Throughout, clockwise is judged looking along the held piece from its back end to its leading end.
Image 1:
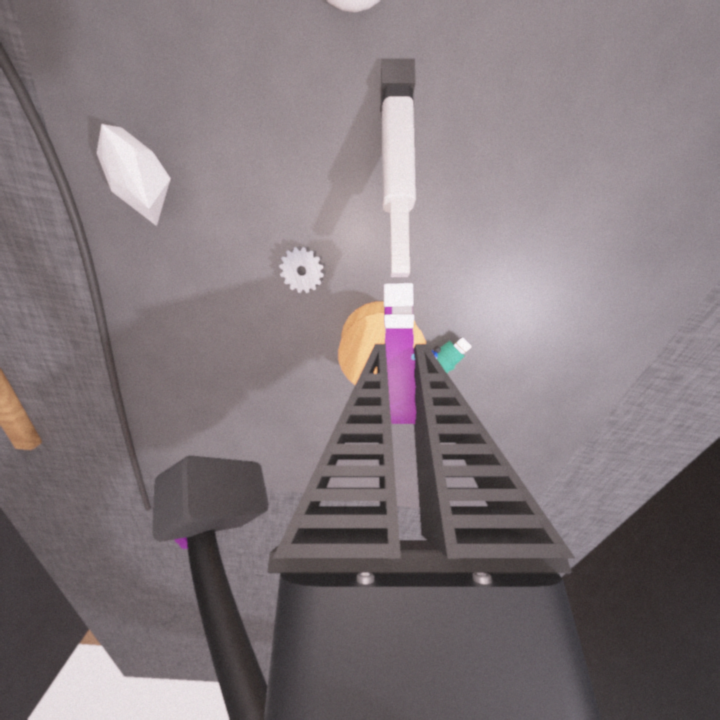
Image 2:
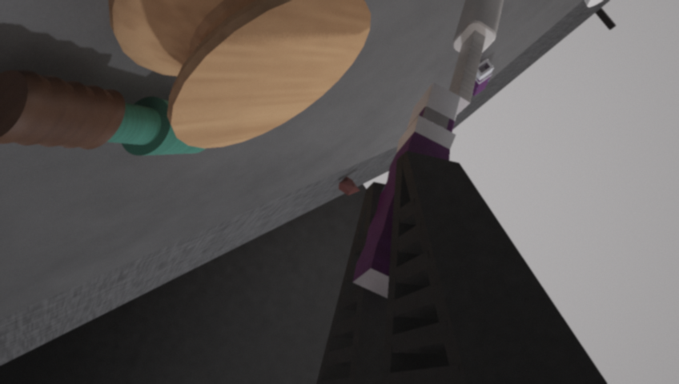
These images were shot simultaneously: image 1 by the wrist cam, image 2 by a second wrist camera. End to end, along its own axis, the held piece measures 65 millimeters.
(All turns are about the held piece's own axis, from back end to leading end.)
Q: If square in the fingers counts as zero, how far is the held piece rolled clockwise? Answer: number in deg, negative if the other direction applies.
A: -4
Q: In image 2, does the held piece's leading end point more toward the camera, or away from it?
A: away
